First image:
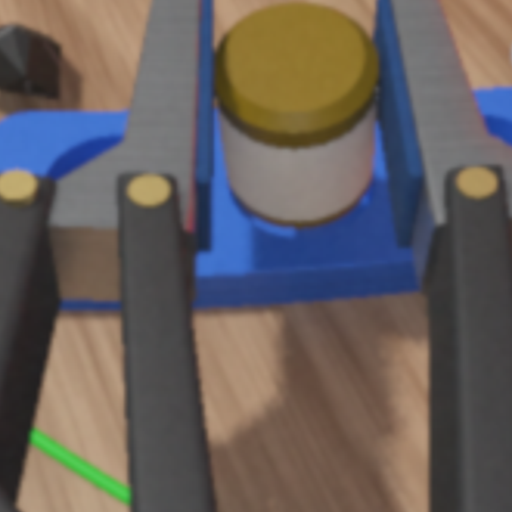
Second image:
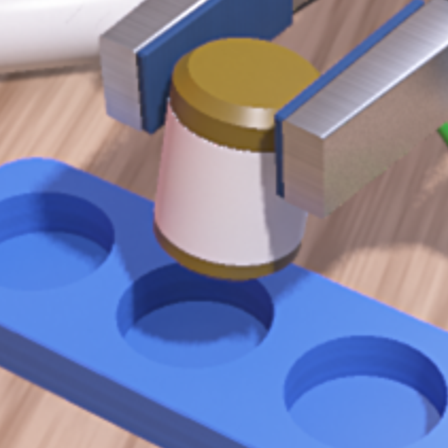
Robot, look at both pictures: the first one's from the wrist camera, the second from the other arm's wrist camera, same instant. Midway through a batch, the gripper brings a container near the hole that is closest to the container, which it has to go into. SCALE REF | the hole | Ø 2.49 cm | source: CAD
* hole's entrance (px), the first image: [301, 180]
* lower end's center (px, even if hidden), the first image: [300, 172]
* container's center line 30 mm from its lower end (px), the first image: [294, 61]
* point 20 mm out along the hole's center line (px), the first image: [306, 102]
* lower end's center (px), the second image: [225, 242]
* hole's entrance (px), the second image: [195, 312]
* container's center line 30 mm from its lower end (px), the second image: [252, 79]
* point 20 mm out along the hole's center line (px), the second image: [191, 215]
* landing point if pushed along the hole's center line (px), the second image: [227, 292]
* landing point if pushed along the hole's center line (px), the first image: [297, 211]
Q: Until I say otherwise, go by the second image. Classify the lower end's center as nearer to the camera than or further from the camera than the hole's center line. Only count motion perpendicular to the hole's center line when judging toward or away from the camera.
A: further
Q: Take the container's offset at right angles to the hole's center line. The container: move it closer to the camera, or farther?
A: Closer
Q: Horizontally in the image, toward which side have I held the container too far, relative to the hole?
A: The right.
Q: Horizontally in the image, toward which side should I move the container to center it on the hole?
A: The left.
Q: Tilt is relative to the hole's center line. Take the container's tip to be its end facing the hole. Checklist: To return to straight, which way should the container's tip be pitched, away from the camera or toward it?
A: The tip should be pitched 3.8° away from the camera.
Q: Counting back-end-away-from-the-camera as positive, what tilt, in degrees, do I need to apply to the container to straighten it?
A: -3.8 degrees
